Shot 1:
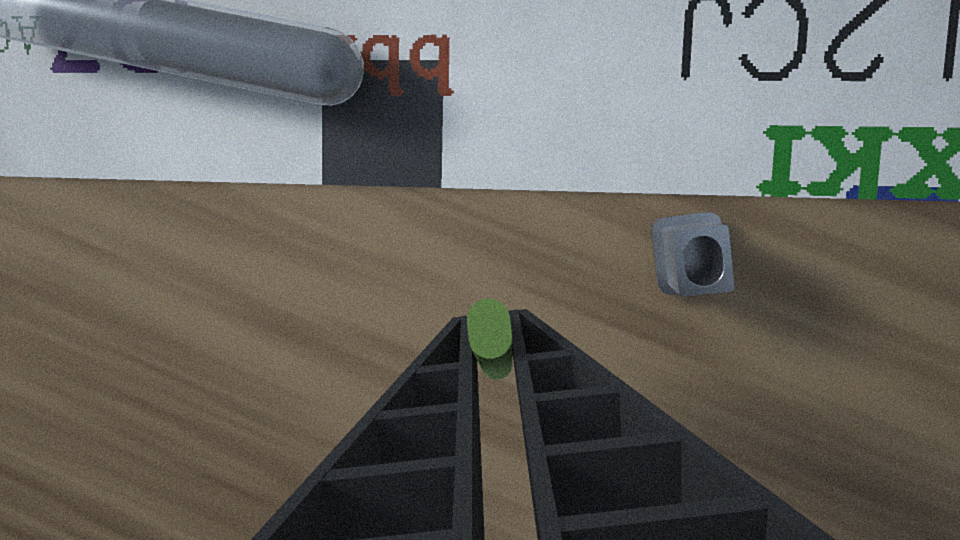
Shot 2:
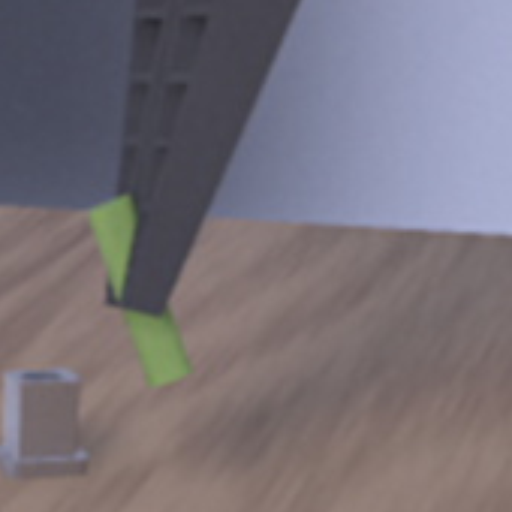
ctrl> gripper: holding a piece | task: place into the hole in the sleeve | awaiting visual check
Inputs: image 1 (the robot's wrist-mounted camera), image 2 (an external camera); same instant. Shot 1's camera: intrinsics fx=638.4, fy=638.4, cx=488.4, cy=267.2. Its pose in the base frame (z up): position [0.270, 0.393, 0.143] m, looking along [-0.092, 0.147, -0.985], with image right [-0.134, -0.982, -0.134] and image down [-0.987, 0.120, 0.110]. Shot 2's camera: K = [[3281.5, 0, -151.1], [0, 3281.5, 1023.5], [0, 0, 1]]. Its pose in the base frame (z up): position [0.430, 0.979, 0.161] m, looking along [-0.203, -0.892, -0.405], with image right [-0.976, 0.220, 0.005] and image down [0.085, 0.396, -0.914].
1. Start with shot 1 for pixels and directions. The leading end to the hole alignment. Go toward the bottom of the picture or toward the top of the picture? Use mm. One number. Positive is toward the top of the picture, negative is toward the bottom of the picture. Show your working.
Leading end at (496, 357), hole at (703, 261)
Gap along the axis ≈ 7.9 mm
Pushed straight in, it lands at (500, 347)
Its miss has a component of 90.6 px toward the bottom of the picture
Scale that way ≈ 5.07 px/mm
Offset = 90.6 / 5.07 = 17.9 mm
So: 17.9

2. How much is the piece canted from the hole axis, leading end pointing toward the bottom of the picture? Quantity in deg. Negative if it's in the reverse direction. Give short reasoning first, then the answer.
Leading end at (496, 357)
30 mm back along its center line: (490, 331)
If it were straight, that would be at (470, 409)
The difference has a component of 74.3 px toward the top of the picture
At about 6.87 px/mm, that's 74.3 / 6.87 = 10.8 mm
Its back end leans asin(10.8 / 30) = 21° that way, so its leading end points toward the bottom of the picture
So: 21

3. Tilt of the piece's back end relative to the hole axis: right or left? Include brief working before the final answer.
Leading end at (496, 357)
30 mm back along its center line: (490, 331)
If it were straight, that would be at (470, 409)
The difference has a component of 18.0 px right
At about 6.97 px/mm, that's 18.0 / 6.97 = 2.6 mm
Its back end leans asin(2.6 / 30) = 5° that way, so its leading end points left
So: Right

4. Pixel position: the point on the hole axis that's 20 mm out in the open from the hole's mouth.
(728, 273)

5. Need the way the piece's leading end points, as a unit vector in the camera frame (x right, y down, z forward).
[0.04, 0.26, 0.97]

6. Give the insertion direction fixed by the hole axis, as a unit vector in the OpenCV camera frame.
[0.13, -0.11, 0.98]

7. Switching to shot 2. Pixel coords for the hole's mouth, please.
(42, 375)

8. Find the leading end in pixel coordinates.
(169, 378)

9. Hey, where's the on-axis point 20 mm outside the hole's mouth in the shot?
(45, 271)

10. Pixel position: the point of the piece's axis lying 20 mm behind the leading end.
(133, 274)

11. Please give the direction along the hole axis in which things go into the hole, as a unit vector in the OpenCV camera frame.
[0.00, 0.91, 0.40]

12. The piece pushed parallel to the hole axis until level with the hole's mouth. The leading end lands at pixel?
(167, 421)

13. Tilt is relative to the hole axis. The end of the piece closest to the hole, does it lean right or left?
It leans right.

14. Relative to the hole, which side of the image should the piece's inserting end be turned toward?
Left
